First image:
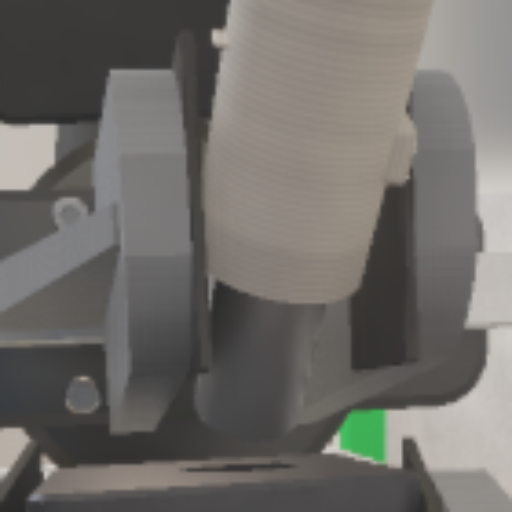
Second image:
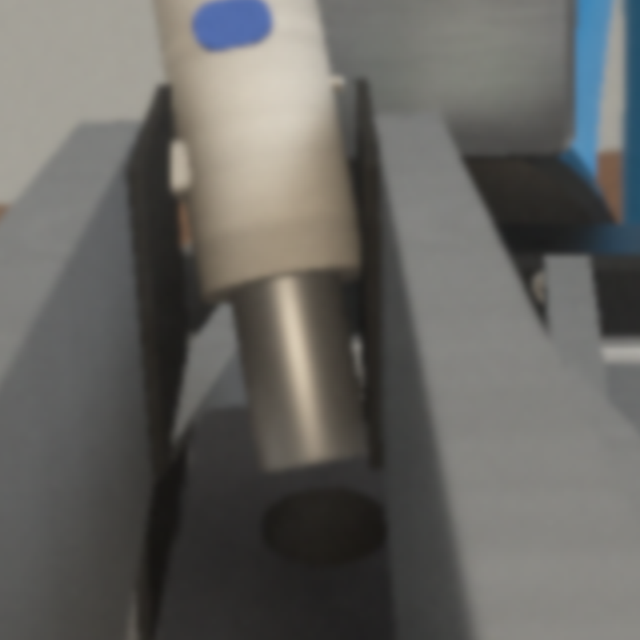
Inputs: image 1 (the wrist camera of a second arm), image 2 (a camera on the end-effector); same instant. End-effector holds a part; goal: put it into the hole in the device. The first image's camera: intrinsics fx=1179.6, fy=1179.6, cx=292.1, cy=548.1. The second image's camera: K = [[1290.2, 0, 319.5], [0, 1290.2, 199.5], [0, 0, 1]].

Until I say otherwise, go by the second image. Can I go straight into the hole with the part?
Not yet. Swing the part's rear end 8.4 degrees to the right and 33.2 degrees toward the viewer, pivoting on its leading end. Move the part 0.6 mm to the right and 1.3 mm toward the viewer. Then slide it straight in.
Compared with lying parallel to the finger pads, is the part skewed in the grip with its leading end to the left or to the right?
Right
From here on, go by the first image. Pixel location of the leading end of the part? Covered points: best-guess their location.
x=245, y=412
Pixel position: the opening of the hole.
x=239, y=467
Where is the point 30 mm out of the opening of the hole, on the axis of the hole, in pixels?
x=219, y=93
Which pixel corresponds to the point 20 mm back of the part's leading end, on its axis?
x=294, y=178
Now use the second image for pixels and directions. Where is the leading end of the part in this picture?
x=316, y=463
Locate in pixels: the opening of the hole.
x=325, y=524
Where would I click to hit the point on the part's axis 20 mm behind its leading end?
x=270, y=204
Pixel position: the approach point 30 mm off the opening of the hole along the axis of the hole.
x=314, y=146
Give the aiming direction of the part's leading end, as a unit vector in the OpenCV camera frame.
[0.18, 0.96, -0.20]
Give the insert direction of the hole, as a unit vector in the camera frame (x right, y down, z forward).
[0.03, 0.93, 0.37]
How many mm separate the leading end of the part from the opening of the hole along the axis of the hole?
4.6 mm
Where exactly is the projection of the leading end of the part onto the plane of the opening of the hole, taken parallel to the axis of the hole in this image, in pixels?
x=317, y=514
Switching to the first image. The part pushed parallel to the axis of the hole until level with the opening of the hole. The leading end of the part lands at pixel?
x=248, y=468
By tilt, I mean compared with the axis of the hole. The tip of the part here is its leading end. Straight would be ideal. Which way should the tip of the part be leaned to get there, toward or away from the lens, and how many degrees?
Toward the lens, 32.0°
